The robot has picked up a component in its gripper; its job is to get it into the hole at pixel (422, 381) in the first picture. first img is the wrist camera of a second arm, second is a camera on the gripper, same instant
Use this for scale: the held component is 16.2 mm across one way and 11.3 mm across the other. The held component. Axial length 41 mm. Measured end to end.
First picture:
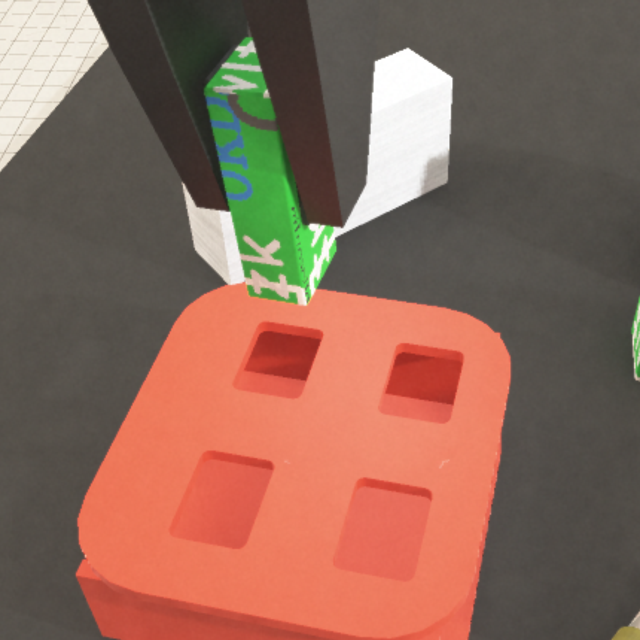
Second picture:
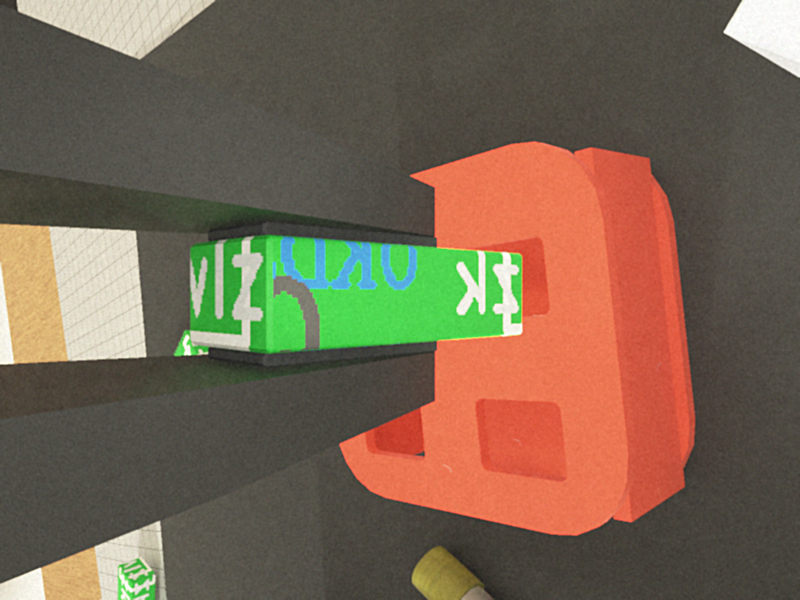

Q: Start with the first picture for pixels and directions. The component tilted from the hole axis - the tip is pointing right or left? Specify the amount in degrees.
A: 3° right

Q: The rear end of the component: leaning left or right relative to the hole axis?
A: Left

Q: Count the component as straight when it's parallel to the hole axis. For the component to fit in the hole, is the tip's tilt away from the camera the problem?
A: No

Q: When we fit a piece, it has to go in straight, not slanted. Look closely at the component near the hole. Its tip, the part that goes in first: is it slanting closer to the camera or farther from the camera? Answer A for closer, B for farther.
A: A

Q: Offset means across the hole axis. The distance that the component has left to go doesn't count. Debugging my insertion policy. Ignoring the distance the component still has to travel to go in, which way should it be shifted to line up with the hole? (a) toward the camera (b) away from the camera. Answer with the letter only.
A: a

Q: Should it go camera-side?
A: Yes.

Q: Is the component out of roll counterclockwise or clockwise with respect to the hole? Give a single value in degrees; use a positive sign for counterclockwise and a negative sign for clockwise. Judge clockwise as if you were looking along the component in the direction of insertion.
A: -5

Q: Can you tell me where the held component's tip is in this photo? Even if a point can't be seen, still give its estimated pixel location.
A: (293, 273)

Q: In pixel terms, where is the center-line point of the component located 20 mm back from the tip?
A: (277, 181)

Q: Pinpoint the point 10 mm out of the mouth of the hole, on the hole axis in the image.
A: (423, 343)

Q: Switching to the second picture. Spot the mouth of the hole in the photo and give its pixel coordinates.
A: (518, 438)

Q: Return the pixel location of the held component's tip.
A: (478, 294)

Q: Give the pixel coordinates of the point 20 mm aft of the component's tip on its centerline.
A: (378, 294)

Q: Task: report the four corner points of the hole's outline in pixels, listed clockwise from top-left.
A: (474, 398), (559, 402), (568, 483), (481, 470)

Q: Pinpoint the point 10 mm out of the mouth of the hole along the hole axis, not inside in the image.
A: (482, 451)

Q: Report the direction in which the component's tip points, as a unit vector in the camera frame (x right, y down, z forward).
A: [0.71, 0.00, 0.70]

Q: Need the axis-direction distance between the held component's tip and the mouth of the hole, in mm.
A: 15.5

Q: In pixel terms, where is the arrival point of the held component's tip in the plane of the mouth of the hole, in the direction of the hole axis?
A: (537, 288)

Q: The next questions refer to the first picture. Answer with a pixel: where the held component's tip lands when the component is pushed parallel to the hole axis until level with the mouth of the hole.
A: (299, 333)
